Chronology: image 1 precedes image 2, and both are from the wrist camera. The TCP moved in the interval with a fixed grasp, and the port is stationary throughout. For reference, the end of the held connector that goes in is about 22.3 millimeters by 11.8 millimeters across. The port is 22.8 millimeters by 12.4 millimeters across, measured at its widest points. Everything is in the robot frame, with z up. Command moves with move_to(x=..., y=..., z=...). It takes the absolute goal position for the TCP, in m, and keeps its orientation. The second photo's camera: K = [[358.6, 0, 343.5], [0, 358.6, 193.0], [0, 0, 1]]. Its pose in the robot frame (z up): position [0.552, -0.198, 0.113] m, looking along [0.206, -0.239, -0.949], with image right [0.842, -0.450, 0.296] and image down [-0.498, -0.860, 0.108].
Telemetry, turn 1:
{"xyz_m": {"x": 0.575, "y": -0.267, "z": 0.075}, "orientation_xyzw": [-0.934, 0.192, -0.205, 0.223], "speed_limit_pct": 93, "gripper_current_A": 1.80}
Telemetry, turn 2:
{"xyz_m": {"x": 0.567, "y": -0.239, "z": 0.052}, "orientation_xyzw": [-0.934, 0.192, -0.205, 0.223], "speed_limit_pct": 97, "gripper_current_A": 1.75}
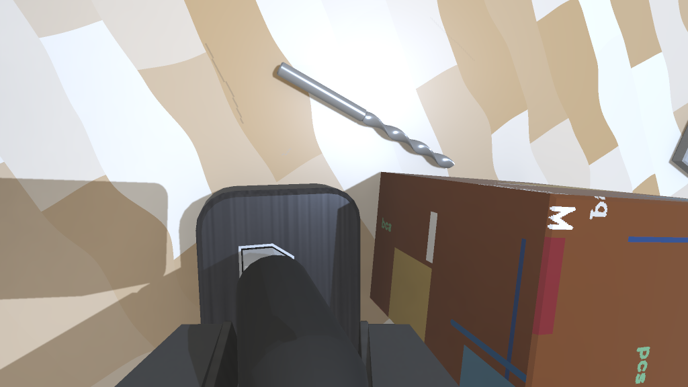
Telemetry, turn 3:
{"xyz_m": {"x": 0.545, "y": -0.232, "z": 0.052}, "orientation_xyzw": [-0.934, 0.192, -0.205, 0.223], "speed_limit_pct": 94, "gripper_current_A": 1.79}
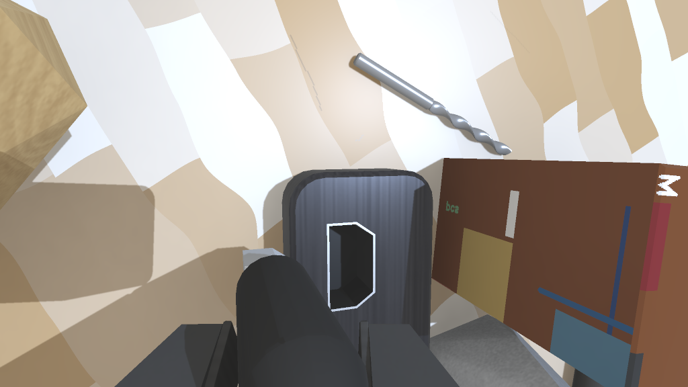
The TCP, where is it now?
{"x": 0.545, "y": -0.232, "z": 0.052}
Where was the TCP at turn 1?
{"x": 0.575, "y": -0.267, "z": 0.075}
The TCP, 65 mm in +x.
move_to(x=0.610, y=-0.232, z=0.052)
